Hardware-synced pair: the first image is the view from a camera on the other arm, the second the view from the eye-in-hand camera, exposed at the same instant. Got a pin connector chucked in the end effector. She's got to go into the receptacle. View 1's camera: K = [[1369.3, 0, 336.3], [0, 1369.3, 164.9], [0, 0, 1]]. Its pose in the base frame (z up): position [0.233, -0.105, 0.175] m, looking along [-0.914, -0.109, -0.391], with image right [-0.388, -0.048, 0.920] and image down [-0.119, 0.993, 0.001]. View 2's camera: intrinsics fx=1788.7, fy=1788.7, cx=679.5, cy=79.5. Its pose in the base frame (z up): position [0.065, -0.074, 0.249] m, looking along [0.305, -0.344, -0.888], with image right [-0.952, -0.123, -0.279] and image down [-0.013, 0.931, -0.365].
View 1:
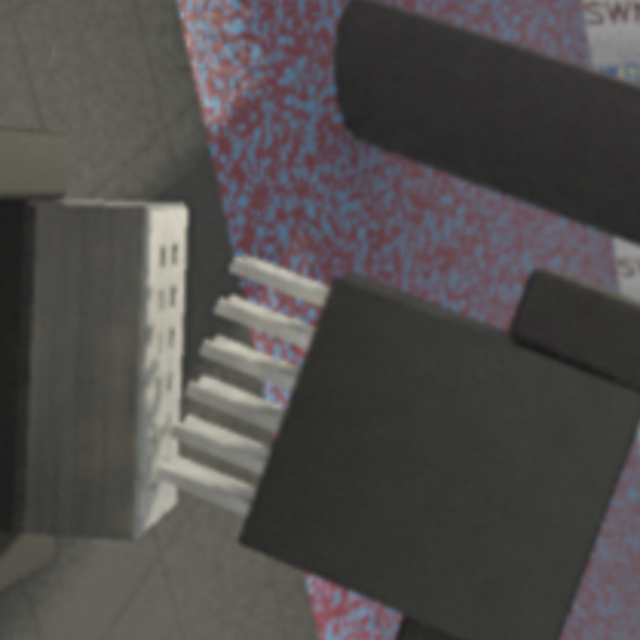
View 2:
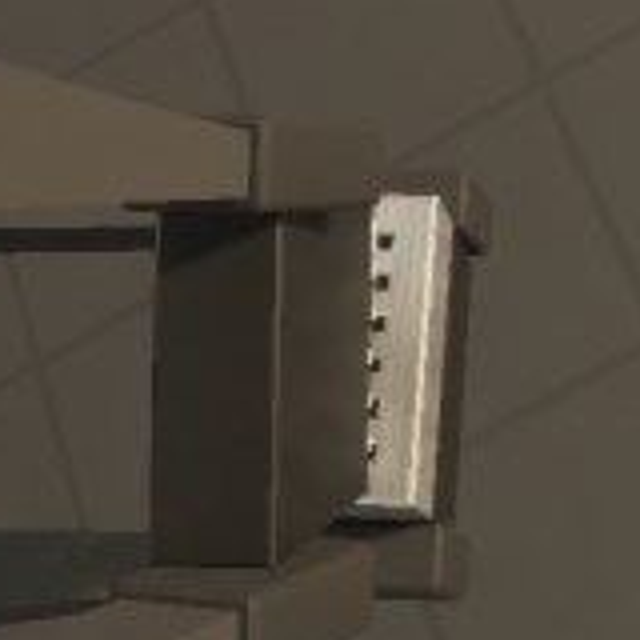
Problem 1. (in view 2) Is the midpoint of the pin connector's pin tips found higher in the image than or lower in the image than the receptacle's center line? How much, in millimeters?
higher, 0.1 mm
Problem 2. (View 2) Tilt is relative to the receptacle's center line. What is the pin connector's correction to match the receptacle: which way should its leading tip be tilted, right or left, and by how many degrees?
Left, 2 degrees
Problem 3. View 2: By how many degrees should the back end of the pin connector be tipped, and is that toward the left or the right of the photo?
2°, toward the right.
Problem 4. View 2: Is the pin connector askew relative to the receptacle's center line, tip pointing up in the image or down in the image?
up
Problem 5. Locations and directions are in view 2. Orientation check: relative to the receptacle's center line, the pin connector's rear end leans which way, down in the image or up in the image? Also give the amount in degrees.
down, 18°
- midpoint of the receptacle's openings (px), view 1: (164, 364)
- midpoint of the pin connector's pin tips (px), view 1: (201, 364)
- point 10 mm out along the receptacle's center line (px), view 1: (286, 370)
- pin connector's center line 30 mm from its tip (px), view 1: (555, 507)
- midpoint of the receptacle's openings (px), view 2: (354, 343)
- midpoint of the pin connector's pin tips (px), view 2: (345, 333)
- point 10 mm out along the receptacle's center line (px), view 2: (329, 315)
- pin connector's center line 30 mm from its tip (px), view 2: (230, 381)
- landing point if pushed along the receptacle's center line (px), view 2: (352, 342)
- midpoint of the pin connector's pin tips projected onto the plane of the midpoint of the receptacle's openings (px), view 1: (164, 362)
